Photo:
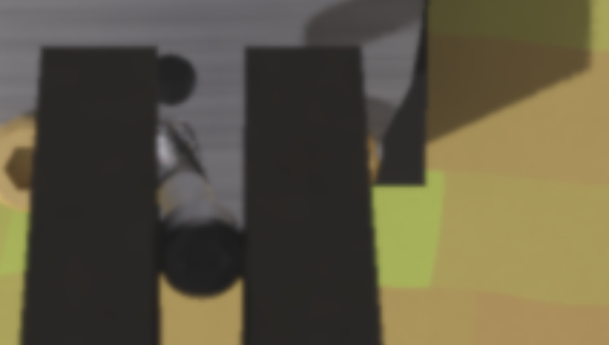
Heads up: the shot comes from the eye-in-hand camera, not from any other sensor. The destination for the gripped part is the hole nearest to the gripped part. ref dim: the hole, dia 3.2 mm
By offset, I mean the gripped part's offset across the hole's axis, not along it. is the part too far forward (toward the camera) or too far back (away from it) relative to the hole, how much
too far back, 1.8 mm
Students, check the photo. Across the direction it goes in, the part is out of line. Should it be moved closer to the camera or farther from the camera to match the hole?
Closer
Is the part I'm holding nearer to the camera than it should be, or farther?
It's farther than it should be.
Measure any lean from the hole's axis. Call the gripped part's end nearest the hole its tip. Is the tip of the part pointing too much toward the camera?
Yes
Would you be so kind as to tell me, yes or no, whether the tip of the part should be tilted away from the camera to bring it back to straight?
Yes
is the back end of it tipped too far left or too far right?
right
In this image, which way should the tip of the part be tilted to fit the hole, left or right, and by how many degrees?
Right, 6 degrees
